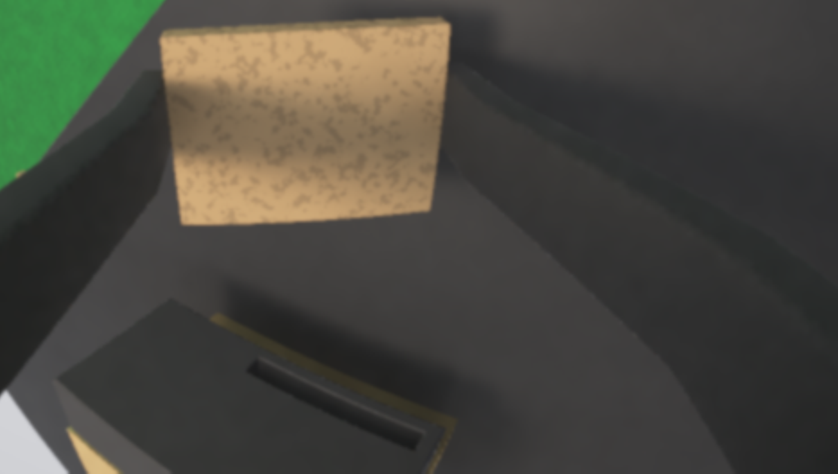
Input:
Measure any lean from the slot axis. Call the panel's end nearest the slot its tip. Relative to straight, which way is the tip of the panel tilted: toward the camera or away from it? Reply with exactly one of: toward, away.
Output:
away
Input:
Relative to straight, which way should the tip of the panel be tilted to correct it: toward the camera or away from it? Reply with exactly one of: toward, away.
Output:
toward
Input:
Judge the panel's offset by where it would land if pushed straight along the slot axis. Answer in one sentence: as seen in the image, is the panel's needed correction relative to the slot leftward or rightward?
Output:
Its needed correction is rightward.
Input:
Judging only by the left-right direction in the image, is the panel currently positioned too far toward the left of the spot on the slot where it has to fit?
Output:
Yes
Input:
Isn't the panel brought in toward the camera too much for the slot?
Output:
No
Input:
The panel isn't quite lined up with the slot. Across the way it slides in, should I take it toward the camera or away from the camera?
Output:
toward
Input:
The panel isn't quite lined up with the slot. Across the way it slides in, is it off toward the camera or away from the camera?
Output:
away
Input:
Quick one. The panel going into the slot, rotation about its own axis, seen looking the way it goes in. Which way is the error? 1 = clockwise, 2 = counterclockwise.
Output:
2
